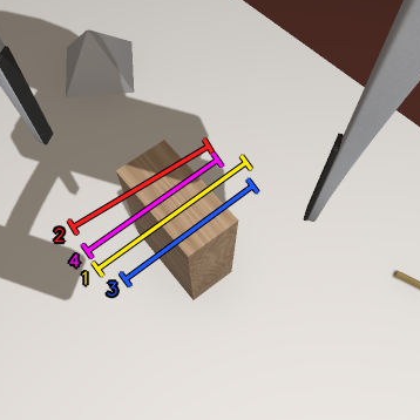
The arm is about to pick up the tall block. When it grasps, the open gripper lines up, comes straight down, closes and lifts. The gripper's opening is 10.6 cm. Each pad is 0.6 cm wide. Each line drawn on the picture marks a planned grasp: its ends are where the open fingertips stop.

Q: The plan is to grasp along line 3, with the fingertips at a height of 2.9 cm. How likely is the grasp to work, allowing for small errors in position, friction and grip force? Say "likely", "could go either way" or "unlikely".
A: likely
